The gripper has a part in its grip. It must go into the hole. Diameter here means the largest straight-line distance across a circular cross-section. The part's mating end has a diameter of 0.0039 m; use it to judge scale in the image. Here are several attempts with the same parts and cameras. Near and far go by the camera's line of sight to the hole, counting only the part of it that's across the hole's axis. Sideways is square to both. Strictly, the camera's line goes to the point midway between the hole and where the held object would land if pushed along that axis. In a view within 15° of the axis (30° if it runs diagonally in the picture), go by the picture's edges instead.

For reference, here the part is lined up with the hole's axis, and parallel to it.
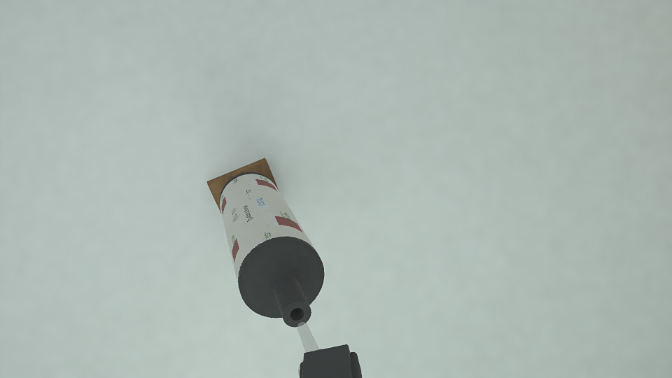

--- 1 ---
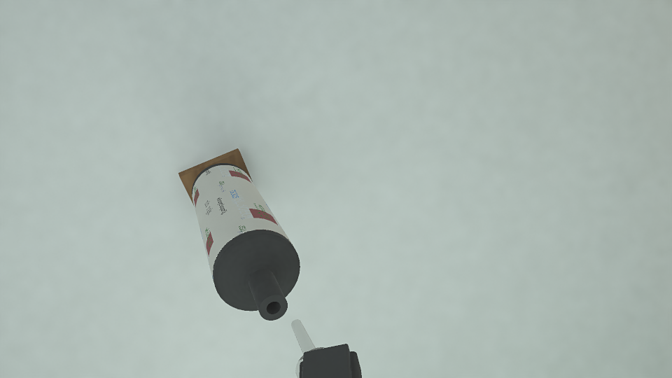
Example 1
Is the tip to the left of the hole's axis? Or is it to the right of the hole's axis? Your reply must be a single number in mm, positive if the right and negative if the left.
4.1
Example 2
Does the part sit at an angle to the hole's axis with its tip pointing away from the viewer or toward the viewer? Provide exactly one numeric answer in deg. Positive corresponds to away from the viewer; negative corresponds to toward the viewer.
0
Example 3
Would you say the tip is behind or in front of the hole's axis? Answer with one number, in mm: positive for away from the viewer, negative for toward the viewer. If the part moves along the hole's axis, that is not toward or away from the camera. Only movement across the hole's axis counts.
1.7
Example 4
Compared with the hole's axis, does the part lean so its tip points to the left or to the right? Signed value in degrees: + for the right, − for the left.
0
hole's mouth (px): (273, 307)
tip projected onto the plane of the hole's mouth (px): (287, 305)

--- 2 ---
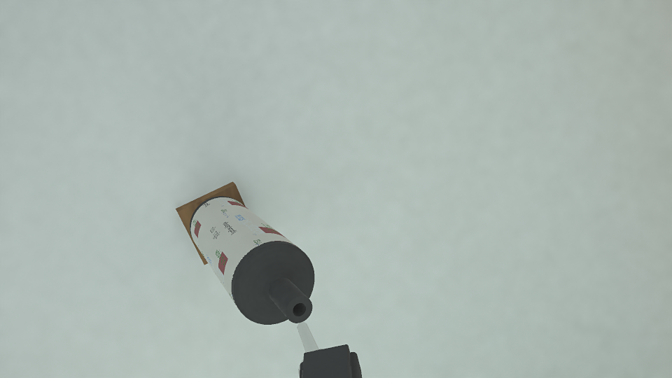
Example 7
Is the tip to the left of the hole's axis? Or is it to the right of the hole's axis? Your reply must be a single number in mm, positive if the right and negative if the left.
-2.8
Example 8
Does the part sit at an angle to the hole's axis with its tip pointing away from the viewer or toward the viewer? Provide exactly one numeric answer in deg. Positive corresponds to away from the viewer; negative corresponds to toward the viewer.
0
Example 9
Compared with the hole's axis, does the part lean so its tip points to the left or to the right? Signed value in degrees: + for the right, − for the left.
11
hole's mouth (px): (299, 309)
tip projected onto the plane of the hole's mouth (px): (290, 313)

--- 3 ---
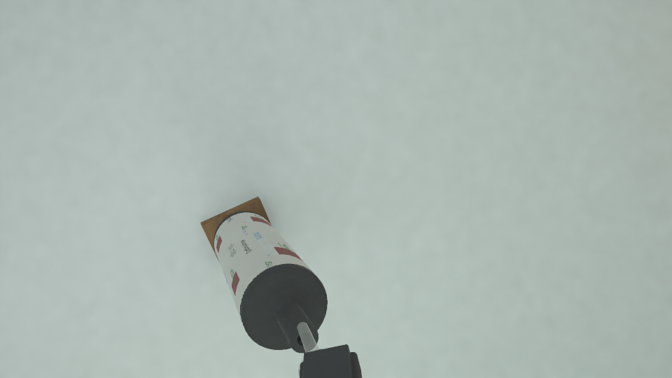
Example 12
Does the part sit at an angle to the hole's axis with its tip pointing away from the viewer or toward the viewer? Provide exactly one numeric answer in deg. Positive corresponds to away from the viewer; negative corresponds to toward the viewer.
-5
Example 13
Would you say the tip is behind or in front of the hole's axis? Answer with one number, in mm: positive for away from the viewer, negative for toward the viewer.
-5.0
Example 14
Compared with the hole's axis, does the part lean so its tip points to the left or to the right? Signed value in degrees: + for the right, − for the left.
6
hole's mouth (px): (304, 339)
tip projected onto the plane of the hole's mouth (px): (300, 324)

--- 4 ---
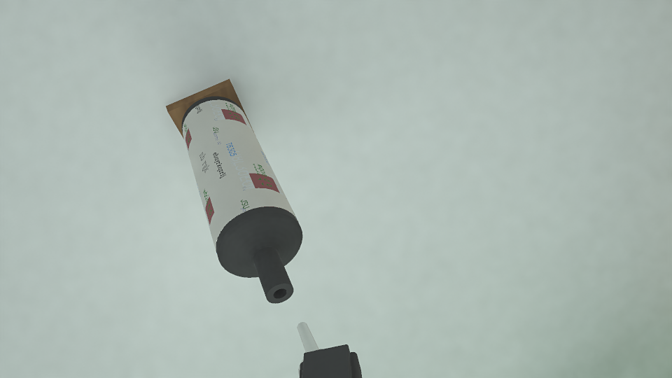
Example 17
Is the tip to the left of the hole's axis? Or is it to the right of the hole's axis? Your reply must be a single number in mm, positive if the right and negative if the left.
2.5
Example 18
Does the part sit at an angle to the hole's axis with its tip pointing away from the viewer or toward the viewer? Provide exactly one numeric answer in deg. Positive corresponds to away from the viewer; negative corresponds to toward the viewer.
20
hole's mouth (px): (280, 293)
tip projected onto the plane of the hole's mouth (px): (287, 290)

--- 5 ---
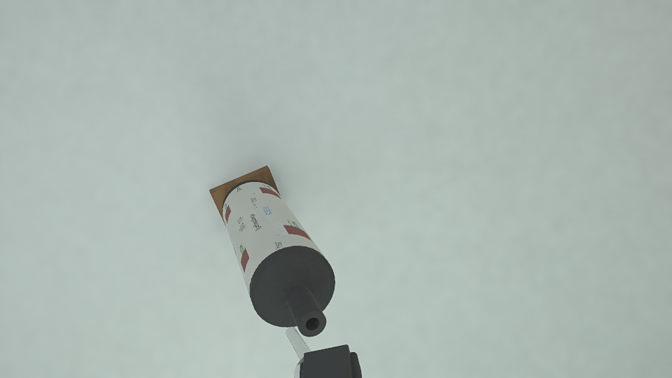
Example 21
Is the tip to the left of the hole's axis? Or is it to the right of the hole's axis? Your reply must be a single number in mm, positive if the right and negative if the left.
-6.9
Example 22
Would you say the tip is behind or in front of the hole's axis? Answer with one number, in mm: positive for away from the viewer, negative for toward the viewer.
-5.1
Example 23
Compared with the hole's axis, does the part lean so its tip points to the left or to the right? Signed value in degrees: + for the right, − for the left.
-5
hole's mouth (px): (312, 324)
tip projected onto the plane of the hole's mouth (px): (286, 322)

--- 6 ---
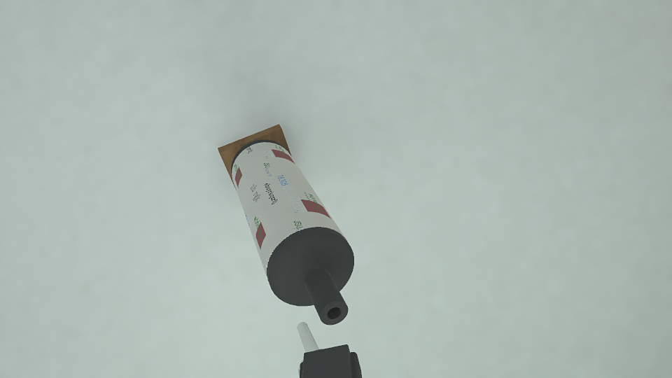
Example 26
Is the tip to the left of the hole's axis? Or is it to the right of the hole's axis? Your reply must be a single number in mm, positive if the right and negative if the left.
-10.3
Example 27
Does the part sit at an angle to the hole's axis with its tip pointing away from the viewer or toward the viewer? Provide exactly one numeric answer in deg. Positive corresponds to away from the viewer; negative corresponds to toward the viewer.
9
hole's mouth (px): (334, 313)
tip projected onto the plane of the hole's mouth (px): (301, 325)

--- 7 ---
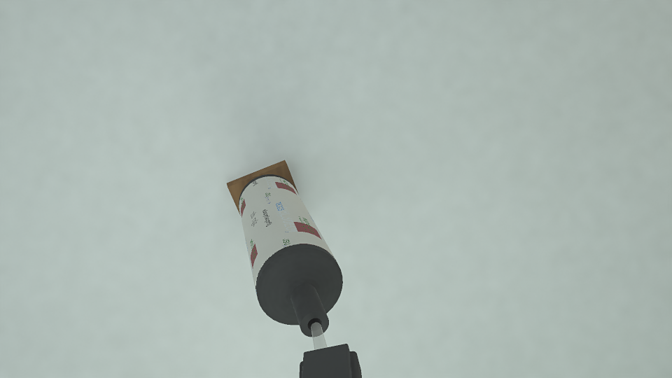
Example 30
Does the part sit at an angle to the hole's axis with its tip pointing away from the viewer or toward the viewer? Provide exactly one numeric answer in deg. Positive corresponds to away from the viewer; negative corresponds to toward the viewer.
3
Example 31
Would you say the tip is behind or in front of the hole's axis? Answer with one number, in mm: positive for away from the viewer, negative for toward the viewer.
-1.0
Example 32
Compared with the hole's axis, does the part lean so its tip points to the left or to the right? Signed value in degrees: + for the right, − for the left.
5
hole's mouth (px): (314, 324)
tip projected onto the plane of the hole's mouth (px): (314, 321)
